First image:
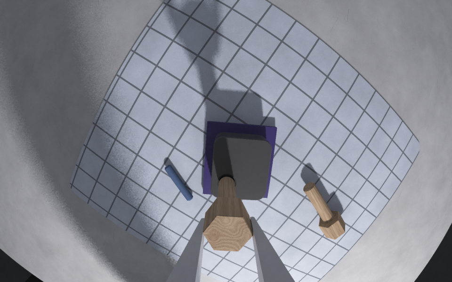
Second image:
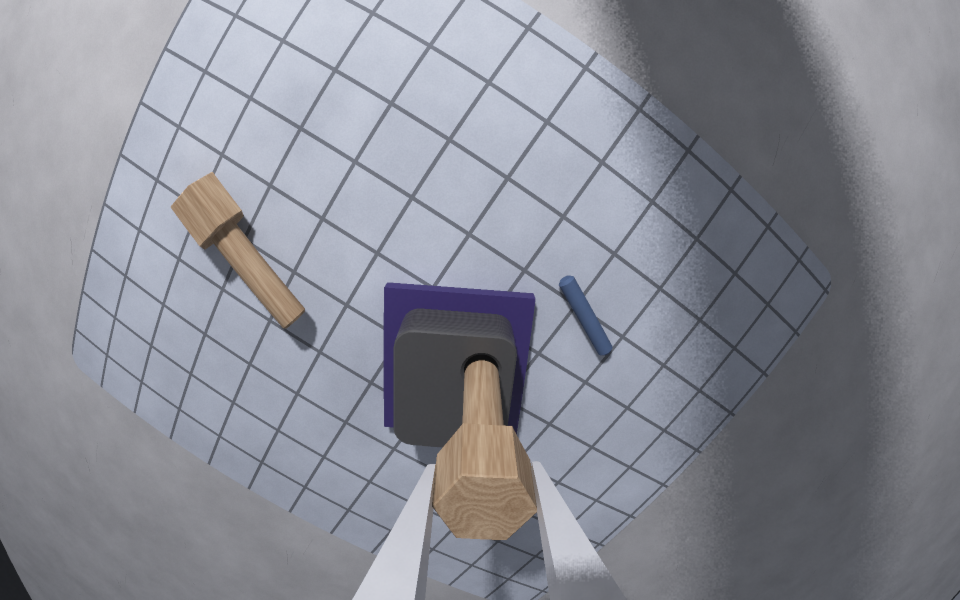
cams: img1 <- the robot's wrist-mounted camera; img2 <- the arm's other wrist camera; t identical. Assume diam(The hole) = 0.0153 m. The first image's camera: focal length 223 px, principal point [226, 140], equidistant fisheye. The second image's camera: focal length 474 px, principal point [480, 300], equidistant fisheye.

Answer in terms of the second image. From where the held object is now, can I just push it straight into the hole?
Yes. It's lined up and straight, so guide it straight in.
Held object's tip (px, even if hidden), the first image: [226, 183]
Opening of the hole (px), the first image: [226, 182]
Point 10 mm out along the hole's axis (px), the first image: [226, 186]
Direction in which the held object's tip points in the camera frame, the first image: [-0.01, -0.19, 0.98]
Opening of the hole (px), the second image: [481, 371]
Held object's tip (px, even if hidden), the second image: [481, 374]
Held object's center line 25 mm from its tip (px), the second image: [482, 405]
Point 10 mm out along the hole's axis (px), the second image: [481, 382]
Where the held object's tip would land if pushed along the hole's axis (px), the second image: [481, 371]
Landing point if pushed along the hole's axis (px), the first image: [226, 182]
